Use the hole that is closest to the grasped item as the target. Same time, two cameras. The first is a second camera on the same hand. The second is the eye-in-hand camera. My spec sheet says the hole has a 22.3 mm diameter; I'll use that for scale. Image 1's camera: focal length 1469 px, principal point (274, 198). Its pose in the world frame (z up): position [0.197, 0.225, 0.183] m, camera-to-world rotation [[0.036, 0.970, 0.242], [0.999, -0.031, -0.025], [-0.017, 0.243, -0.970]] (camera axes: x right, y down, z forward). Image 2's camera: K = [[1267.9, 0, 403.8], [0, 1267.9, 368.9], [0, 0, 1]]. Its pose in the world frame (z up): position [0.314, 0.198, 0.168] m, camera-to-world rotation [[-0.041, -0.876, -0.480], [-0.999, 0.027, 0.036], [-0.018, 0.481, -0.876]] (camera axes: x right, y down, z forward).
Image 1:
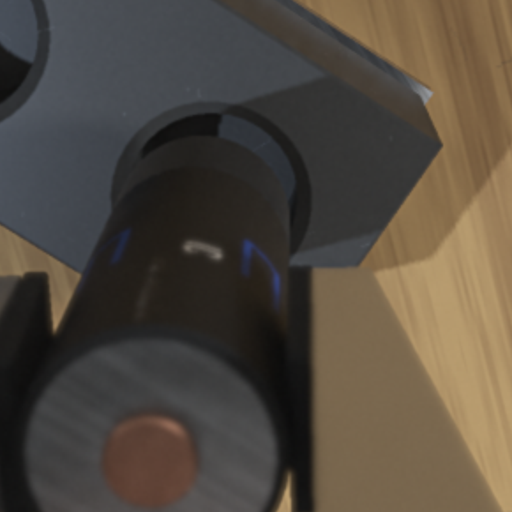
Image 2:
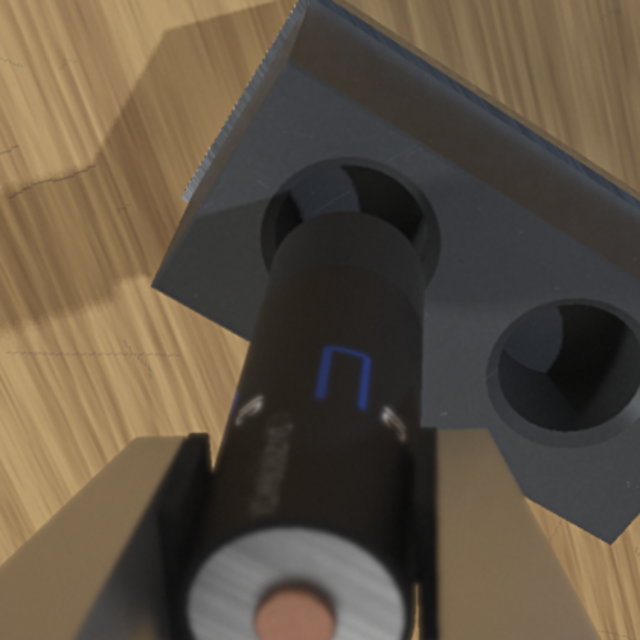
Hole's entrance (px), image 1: (211, 200)
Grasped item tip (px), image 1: (203, 219)
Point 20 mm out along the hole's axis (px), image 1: (201, 242)
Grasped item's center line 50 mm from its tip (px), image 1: (171, 364)
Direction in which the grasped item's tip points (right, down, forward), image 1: [0.01, -0.24, 0.97]
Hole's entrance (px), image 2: (350, 243)
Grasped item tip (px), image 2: (347, 281)
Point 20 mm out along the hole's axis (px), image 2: (342, 303)
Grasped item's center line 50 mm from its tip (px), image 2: (315, 488)
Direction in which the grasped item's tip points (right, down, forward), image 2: [0.03, -0.48, 0.88]
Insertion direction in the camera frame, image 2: [0.02, -0.48, 0.88]
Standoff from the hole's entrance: 12 mm
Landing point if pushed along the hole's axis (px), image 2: (352, 247)
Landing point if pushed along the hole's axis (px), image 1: (209, 196)

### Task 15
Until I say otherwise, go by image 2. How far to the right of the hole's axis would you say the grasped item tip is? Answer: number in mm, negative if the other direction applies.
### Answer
0

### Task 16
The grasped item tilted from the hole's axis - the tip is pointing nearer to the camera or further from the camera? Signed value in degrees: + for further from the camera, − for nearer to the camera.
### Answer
0

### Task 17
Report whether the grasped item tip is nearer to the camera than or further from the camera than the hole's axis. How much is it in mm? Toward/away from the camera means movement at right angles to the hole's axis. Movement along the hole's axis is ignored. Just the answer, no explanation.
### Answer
Further, 1 mm
